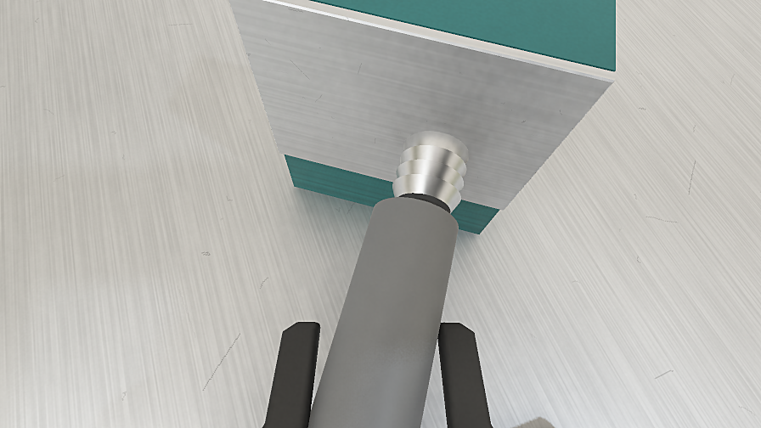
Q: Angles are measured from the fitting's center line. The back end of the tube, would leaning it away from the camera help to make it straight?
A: Yes
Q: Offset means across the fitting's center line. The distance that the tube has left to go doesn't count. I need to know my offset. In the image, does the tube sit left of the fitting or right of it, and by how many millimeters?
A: Left of it, 1 mm
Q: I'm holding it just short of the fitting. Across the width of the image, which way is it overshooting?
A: To the left.
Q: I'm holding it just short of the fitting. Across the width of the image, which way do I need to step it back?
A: To the right.
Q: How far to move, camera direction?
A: 2 mm toward the camera.
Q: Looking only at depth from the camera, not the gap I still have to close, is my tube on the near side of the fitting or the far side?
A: It's on the far side.
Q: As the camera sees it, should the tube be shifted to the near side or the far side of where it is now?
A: the near side
